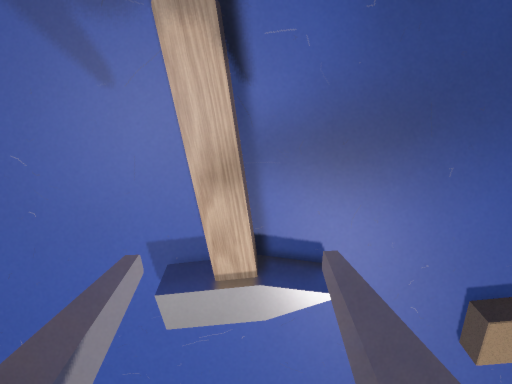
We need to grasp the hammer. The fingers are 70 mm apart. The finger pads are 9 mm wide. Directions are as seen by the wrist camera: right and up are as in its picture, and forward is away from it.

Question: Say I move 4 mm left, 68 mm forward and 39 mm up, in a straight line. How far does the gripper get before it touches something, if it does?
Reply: All the way

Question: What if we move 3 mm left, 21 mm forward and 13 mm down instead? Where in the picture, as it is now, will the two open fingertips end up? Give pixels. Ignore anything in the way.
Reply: (152, 280) and (305, 277)

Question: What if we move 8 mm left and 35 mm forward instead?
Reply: (153, 245) and (290, 242)

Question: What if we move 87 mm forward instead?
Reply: (191, 231) and (293, 229)

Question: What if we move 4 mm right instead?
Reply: (151, 262) and (332, 258)

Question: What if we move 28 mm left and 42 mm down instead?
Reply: (69, 371) and (249, 367)

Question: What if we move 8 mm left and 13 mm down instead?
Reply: (121, 295) and (301, 292)

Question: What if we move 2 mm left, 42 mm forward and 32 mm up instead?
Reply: (168, 182) and (300, 180)
